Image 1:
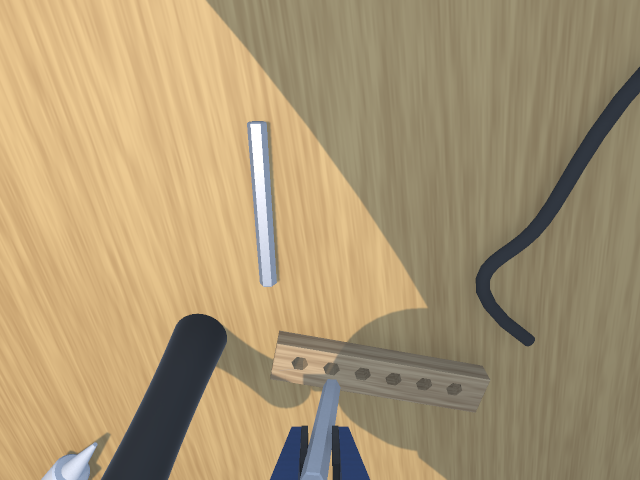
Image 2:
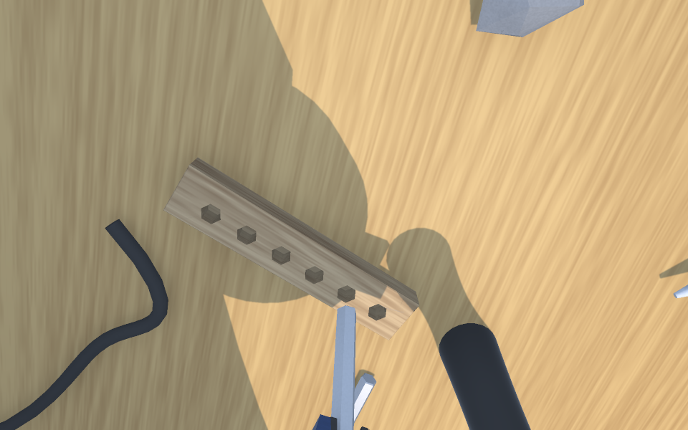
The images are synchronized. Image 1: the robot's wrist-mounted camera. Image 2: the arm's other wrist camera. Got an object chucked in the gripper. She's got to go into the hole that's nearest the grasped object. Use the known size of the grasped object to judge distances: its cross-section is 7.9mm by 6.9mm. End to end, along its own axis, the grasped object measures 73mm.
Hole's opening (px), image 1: (331, 368)
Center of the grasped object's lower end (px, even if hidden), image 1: (331, 386)
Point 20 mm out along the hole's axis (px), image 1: (332, 398)
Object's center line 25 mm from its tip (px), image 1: (327, 410)
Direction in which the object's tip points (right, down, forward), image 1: [0.10, -0.03, 0.99]
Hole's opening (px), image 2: (346, 294)
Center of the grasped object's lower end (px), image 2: (346, 310)
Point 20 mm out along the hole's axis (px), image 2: (346, 322)
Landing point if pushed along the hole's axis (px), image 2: (346, 293)
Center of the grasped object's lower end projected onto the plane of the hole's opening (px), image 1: (331, 369)
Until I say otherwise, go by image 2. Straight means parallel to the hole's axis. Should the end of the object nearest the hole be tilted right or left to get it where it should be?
left
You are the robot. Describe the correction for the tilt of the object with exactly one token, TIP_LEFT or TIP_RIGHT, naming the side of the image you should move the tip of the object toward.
TIP_LEFT
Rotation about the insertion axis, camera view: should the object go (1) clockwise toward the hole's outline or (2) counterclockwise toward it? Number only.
1
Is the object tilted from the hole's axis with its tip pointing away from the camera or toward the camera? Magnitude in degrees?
Toward, 21 degrees
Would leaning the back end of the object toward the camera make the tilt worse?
No
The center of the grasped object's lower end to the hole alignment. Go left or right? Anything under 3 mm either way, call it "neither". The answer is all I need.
neither
